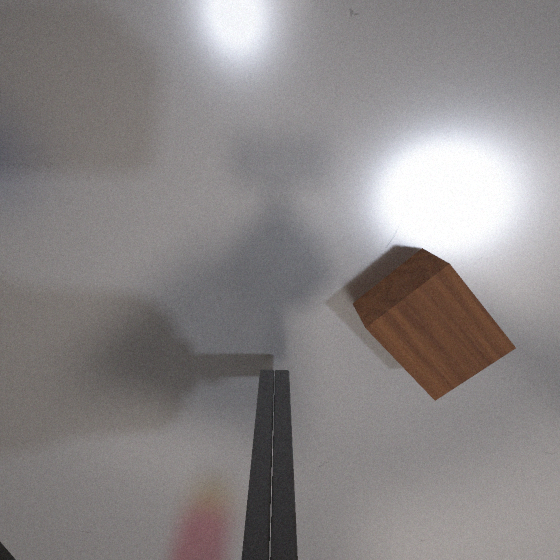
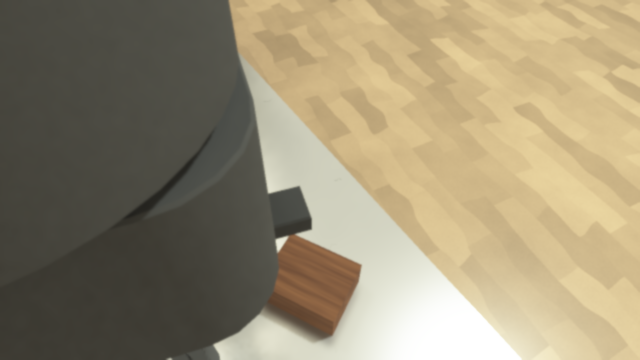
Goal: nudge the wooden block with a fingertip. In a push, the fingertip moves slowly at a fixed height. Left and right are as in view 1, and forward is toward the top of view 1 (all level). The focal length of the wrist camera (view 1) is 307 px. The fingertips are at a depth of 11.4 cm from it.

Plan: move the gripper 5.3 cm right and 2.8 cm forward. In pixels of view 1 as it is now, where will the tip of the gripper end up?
(429, 312)

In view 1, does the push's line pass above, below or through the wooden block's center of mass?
Above it

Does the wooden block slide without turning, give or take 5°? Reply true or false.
false

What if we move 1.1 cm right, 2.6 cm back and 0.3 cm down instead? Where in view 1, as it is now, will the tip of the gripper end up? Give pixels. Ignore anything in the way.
(302, 427)

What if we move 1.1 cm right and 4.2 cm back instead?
(301, 462)
